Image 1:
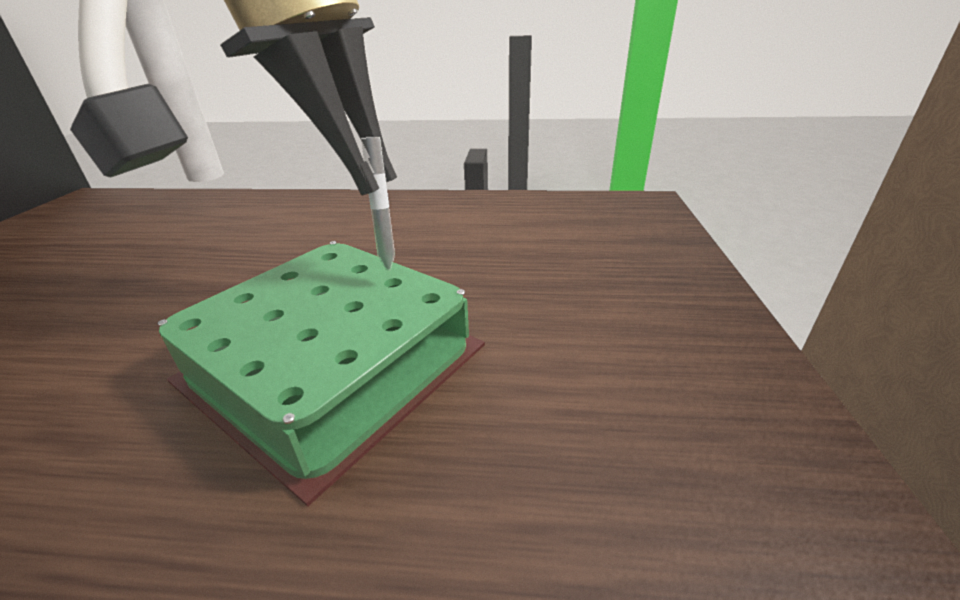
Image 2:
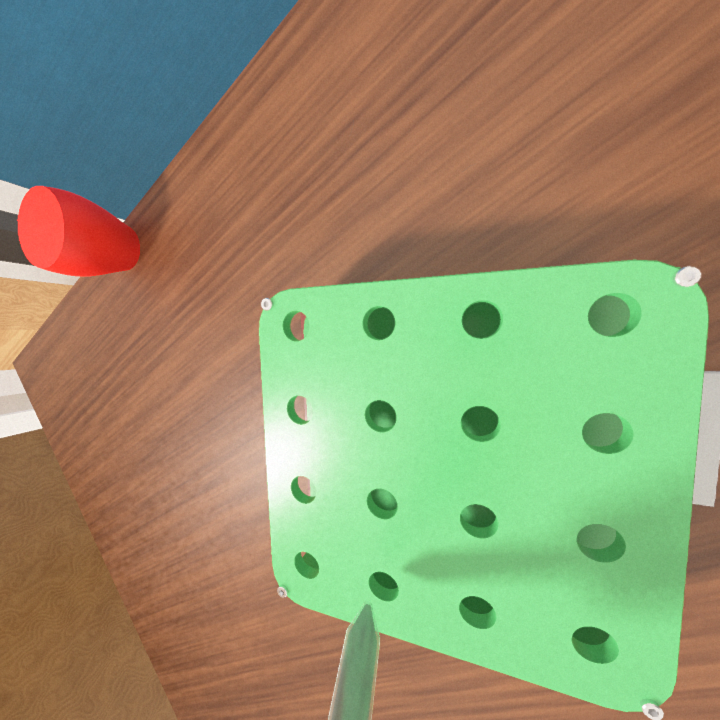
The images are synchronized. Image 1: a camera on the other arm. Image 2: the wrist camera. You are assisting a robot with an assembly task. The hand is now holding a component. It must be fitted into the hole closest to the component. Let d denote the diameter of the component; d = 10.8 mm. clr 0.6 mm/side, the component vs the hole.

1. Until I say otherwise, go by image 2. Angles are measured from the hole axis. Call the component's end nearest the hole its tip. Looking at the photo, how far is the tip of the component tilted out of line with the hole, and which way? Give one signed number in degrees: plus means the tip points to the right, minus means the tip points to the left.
-10°
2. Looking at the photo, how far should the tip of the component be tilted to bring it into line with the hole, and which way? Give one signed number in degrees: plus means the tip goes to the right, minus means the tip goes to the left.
10°
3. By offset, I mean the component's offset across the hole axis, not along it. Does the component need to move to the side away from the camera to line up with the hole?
Yes
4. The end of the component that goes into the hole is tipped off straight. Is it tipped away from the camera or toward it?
toward
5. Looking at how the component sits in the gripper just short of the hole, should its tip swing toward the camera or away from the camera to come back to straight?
Its tip should swing 6° away from the camera.
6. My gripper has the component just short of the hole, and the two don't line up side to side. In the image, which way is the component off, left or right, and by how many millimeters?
Left, 3.1 mm
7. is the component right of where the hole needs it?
no
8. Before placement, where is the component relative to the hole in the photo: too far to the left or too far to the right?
It's too far to the left.
